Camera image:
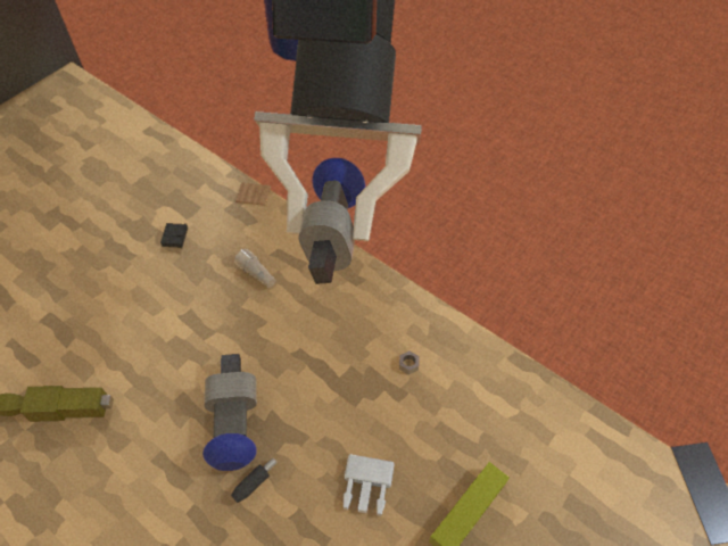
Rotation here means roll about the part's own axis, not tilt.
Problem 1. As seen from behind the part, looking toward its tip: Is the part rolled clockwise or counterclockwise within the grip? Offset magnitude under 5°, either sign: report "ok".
clockwise
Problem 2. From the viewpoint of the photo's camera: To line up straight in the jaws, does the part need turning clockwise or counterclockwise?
clockwise
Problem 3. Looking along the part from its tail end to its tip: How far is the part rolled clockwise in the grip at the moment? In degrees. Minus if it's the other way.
15
